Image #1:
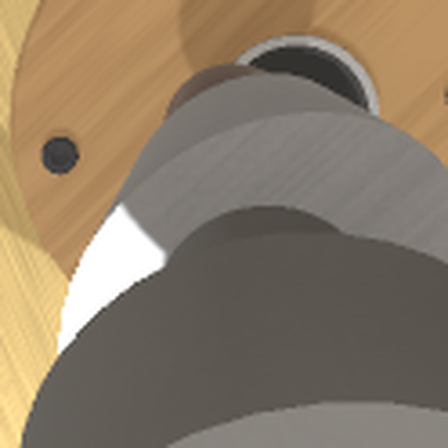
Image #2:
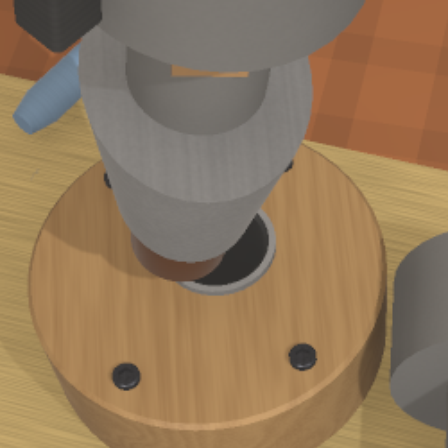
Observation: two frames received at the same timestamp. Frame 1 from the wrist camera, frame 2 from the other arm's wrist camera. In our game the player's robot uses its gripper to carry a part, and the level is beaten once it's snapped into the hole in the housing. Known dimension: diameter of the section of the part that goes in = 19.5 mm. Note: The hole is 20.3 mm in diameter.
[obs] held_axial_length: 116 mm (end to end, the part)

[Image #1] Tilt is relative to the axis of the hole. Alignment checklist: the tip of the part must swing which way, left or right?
right

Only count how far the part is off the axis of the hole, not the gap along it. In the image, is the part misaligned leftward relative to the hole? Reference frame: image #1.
Yes

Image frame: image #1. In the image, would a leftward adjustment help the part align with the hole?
No

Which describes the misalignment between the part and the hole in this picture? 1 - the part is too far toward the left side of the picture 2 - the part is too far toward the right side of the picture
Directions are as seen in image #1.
1

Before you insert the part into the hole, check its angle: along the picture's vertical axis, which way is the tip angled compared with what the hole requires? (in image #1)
Up

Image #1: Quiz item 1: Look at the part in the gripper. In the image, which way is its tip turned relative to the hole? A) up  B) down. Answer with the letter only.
A
